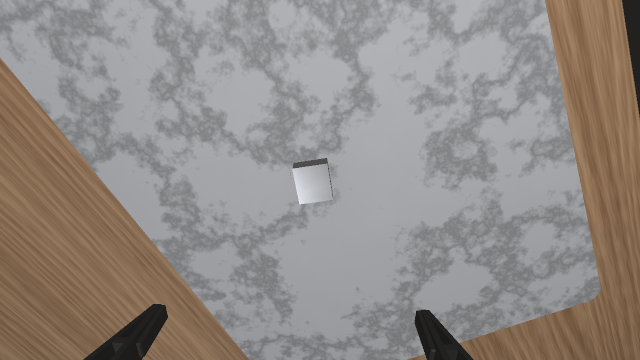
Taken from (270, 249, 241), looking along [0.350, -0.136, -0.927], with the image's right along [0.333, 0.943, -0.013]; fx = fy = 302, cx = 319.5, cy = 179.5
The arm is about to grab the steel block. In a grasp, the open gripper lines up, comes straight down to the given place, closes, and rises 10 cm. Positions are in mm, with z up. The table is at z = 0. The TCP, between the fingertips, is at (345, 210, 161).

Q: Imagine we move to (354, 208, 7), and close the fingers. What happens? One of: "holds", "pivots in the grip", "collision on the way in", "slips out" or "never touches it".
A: holds
